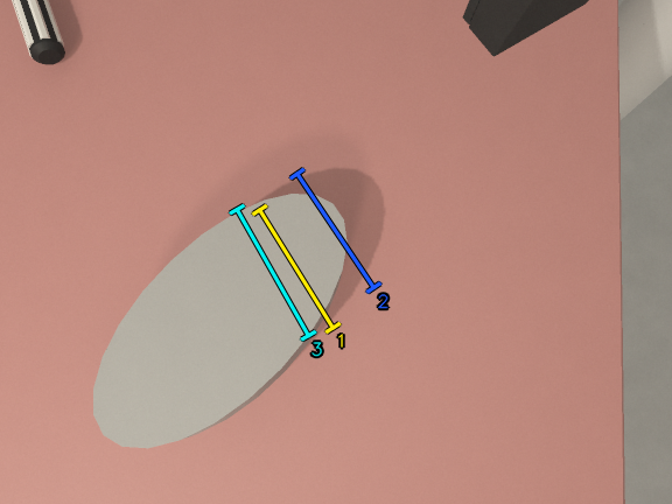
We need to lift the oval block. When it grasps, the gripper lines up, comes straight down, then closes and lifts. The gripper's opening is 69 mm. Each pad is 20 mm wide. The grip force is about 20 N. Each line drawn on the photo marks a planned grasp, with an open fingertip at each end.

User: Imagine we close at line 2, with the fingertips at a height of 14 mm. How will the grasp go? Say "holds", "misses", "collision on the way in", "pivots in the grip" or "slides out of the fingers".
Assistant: slides out of the fingers
